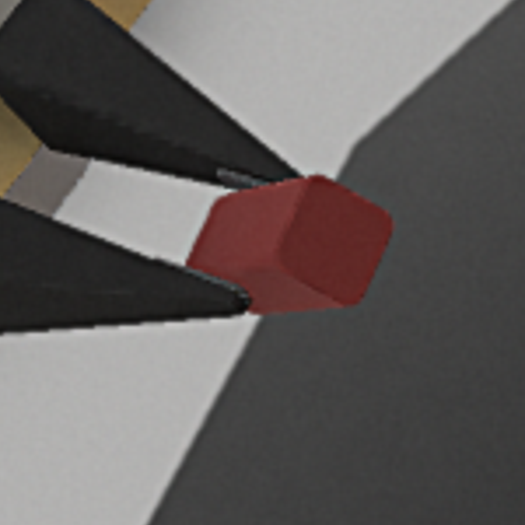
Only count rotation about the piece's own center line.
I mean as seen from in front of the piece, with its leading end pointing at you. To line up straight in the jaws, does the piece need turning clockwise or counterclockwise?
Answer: clockwise
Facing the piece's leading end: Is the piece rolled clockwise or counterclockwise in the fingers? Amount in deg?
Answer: counterclockwise, 10.2°
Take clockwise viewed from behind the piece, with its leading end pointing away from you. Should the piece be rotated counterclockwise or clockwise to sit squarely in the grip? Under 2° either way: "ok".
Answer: counterclockwise
